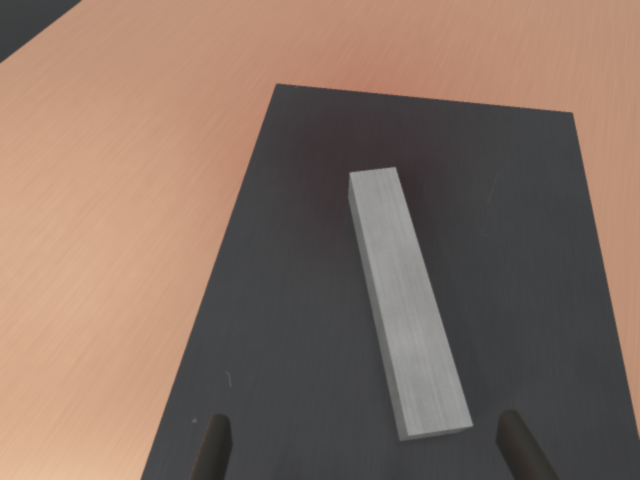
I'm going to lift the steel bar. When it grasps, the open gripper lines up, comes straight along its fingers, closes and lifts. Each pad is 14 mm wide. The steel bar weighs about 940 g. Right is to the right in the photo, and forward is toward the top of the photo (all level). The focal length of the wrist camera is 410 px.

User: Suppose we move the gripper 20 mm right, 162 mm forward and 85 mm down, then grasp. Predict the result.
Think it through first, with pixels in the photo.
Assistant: Open fingertips: [315, 178] and [428, 176]
Their height above the table: 18 mm
Way in: clear.
The fingers overlap it by 21 mm from their tips.
Width at the pads: 31 mm
Once gripped, the pads press on it about 5° from head-on.
Weight: about 940 g
Center of mass: [397, 287]
That's more twist than the pads can resist.
Answer: It swings in the fingers, since they grip too far from its center of mass.
